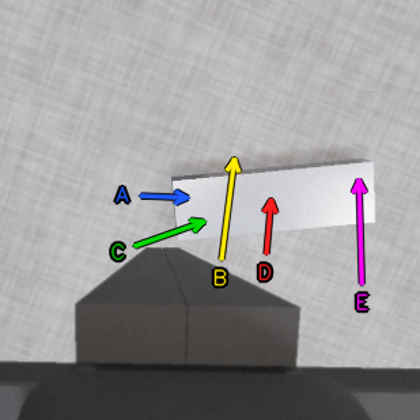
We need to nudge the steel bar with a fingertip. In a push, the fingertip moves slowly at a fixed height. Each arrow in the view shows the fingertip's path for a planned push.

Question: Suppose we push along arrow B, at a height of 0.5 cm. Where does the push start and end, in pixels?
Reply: From (221, 258) to (234, 159)

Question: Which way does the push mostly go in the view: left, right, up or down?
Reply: up

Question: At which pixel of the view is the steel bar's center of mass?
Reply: (270, 199)

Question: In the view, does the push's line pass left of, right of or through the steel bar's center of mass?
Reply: Left of it

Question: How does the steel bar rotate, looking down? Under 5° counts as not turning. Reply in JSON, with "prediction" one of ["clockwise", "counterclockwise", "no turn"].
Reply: {"prediction": "clockwise"}
